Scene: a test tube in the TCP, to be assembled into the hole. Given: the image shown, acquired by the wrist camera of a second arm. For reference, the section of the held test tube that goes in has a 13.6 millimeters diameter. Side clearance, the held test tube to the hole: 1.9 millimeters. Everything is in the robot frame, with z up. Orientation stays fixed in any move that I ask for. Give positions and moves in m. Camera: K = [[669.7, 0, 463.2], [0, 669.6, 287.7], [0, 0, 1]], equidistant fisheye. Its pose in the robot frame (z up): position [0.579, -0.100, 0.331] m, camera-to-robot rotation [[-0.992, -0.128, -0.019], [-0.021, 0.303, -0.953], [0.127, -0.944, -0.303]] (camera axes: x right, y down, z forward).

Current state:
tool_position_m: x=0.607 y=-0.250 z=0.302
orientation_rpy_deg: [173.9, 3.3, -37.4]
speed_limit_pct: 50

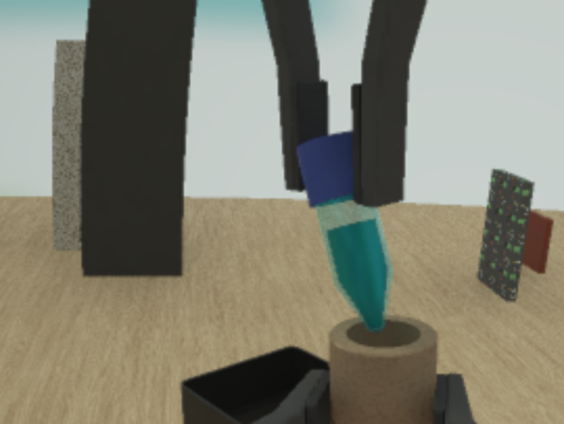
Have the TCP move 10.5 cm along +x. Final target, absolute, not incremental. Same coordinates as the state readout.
x=0.712 y=-0.250 z=0.302
